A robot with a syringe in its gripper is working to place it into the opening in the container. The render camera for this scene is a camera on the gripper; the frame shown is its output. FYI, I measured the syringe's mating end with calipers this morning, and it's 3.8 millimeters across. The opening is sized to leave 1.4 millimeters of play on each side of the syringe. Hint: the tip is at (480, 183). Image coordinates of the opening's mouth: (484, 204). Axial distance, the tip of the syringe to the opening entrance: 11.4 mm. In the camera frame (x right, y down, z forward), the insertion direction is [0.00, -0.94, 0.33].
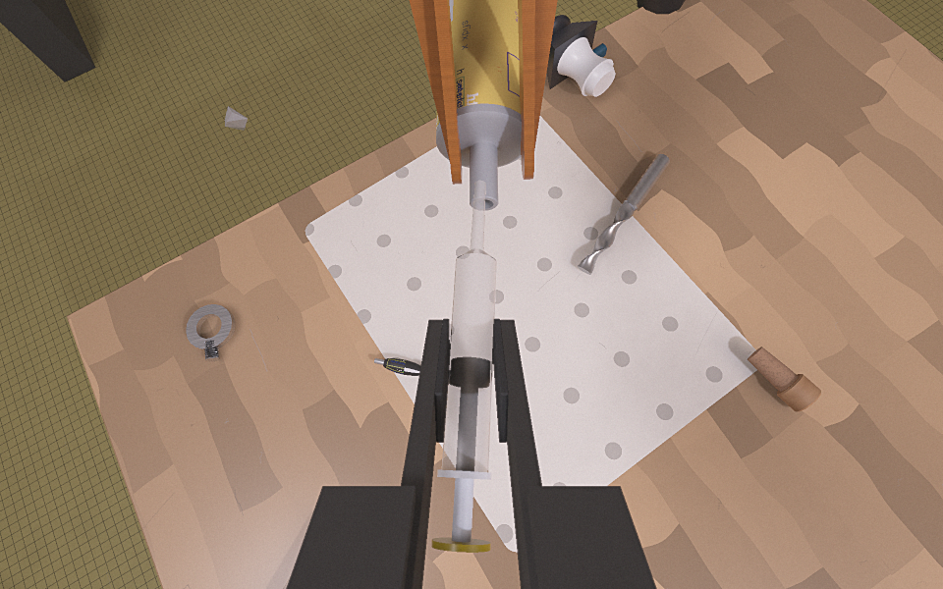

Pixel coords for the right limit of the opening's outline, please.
(493, 204)

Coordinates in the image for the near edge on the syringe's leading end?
(480, 180)

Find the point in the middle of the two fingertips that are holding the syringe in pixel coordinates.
(471, 339)

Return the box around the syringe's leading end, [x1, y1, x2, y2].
[475, 180, 485, 185]

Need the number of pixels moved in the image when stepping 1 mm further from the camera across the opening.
1.4

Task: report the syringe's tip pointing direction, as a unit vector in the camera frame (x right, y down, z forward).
[0.05, -0.94, 0.33]

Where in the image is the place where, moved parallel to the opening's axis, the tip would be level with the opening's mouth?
(480, 149)

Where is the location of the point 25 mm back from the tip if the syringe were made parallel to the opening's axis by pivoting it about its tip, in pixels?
(481, 263)

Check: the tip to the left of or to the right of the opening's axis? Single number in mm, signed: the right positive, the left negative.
-1.1

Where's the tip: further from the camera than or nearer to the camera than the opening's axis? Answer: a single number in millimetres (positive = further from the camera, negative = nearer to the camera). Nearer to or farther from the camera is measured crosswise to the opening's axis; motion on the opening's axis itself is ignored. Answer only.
-32.7

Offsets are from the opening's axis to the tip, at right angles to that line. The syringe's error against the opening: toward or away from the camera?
Toward

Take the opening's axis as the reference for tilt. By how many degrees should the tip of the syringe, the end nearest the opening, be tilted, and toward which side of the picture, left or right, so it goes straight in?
3.0° to the left

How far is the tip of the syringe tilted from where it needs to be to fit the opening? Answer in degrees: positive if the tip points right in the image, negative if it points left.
+3.0°
